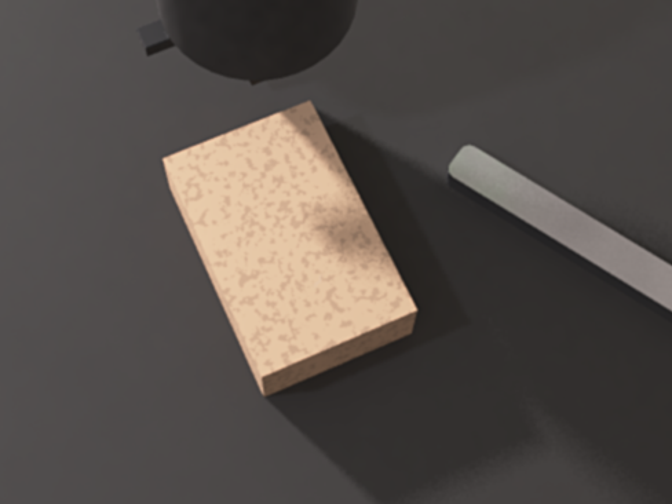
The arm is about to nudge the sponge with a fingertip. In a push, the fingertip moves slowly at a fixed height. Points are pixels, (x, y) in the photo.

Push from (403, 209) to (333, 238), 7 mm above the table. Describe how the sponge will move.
It slides along with almost no turn.
